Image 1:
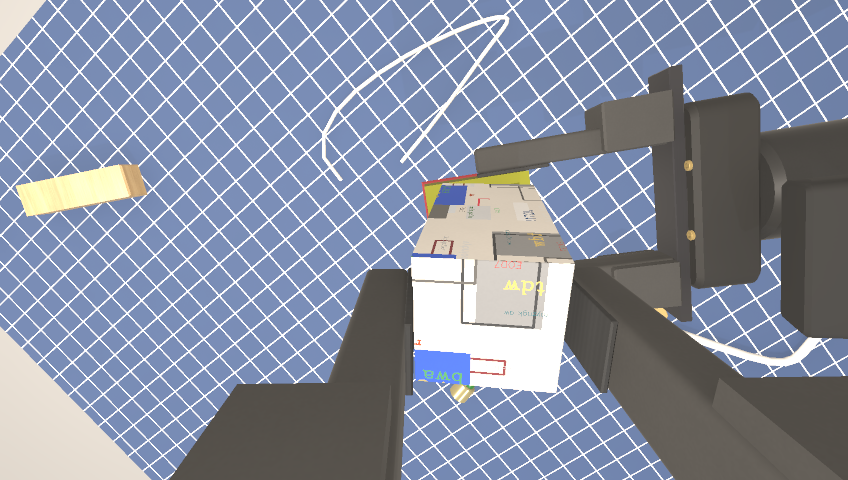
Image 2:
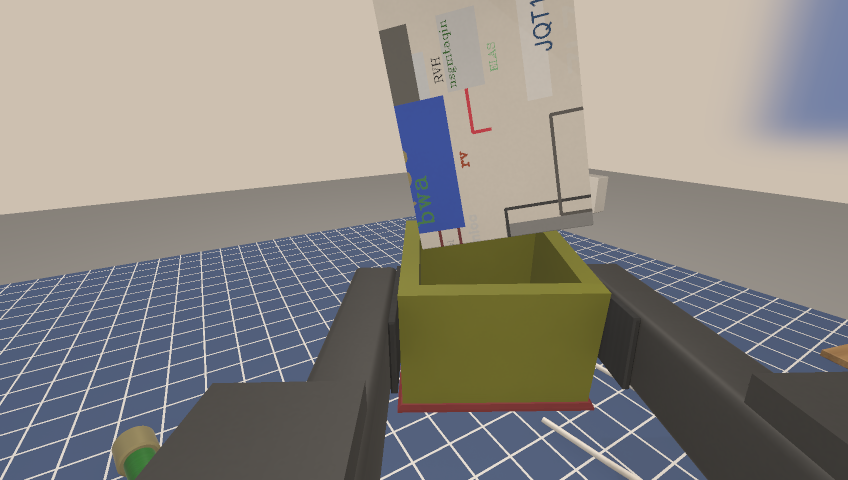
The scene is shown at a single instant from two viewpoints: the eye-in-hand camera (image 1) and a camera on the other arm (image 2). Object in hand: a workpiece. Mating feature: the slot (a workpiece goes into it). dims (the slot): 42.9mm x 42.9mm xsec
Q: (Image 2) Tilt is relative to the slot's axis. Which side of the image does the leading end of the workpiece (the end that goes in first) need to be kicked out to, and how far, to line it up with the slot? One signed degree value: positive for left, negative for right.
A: 12°

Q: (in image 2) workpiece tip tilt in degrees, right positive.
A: 12

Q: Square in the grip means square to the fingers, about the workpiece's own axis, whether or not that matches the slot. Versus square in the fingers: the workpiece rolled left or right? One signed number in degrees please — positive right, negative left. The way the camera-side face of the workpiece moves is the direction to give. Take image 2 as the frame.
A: +1

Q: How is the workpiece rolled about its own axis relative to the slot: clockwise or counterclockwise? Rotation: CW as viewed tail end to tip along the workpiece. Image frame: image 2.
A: clockwise

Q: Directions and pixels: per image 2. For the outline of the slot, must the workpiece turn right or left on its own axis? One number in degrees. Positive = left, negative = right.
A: -8

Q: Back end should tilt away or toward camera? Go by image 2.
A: toward

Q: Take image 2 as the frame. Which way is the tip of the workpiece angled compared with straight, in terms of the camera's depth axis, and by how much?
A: Toward the camera, 8°
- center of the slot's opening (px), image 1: [482, 229]
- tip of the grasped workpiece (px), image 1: [485, 225]
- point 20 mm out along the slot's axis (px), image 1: [489, 236]
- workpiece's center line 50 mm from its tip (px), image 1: [486, 271]
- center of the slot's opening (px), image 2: [487, 249]
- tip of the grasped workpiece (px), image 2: [501, 220]
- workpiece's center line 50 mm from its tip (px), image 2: [475, 43]
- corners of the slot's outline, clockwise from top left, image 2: [420, 225], [536, 223], [582, 282], [418, 284]
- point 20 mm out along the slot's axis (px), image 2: [491, 187]
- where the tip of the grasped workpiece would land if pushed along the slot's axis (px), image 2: [498, 249]
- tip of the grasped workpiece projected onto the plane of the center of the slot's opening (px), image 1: [482, 223]

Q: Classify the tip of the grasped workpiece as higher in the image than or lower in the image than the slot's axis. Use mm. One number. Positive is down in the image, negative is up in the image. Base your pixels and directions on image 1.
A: -4

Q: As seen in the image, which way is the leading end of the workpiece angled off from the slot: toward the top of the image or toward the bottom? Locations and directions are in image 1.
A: top

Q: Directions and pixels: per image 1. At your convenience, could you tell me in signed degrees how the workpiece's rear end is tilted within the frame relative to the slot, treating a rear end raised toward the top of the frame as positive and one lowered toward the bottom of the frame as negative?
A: -12°
